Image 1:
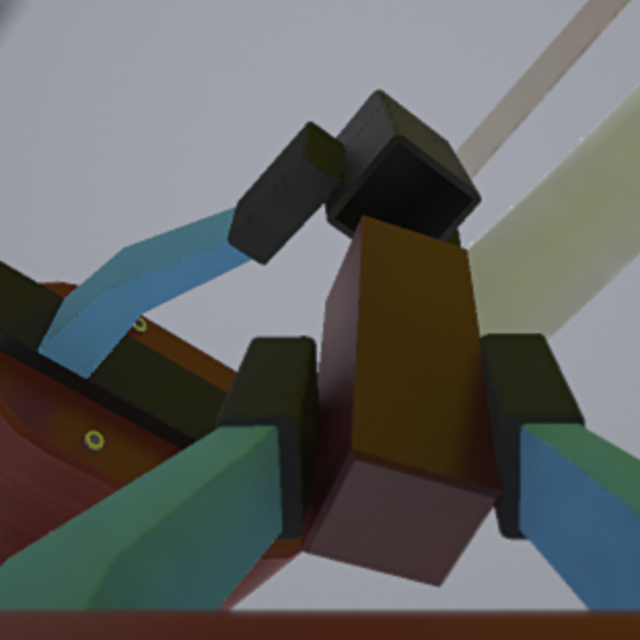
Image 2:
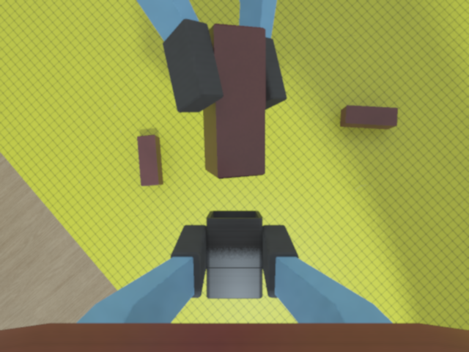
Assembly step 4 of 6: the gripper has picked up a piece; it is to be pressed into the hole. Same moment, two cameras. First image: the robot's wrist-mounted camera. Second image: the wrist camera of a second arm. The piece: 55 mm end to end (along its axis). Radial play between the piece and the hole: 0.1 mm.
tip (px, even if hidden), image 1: (395, 273)
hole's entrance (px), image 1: (404, 208)
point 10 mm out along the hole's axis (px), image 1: (412, 229)
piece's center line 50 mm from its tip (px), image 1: (398, 493)
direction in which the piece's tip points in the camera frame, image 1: [0.02, -0.50, 0.87]
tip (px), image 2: (233, 173)
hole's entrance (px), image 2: (234, 214)
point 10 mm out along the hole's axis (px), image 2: (234, 191)
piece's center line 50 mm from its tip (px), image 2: (231, 46)
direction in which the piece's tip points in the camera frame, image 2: [0.02, 0.98, 0.19]
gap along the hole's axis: 18.1 mm
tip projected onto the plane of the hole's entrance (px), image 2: (233, 216)
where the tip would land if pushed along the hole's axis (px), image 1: (382, 231)
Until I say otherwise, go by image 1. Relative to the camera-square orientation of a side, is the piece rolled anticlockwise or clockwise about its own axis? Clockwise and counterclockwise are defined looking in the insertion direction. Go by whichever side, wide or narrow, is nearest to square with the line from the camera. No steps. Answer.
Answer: clockwise
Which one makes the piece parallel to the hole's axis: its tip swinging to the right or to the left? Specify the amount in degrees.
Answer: left, 9°
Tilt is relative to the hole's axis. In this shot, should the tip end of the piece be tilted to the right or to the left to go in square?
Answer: It should be tilted to the left.
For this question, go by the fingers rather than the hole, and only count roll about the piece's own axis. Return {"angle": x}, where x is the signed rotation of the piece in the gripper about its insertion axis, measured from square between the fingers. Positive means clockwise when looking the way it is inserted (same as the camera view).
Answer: {"angle": 22}
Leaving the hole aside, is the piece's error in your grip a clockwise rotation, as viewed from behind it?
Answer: Yes
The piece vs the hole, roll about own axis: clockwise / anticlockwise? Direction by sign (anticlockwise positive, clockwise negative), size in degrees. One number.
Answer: 19
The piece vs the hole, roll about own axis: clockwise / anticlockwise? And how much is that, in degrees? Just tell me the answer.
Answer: anticlockwise, 19°
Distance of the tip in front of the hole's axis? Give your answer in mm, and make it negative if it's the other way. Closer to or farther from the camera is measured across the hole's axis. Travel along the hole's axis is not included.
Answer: -3.3
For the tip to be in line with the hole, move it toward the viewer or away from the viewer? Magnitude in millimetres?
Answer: toward, 3.3 mm
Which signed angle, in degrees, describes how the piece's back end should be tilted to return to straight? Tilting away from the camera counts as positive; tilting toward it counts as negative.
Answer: -5°
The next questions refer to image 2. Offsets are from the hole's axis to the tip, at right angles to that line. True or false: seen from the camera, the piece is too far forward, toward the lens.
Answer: True
